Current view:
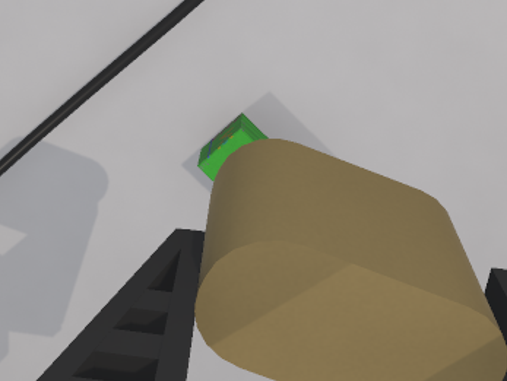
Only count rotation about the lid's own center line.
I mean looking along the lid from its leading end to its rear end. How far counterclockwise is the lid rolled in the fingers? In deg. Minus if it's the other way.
16

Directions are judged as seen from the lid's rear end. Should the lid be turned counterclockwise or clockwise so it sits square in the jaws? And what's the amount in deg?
counterclockwise, 16 degrees

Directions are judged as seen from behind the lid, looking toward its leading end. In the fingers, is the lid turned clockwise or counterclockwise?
clockwise

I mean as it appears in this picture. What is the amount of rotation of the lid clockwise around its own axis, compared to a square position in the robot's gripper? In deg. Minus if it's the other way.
16
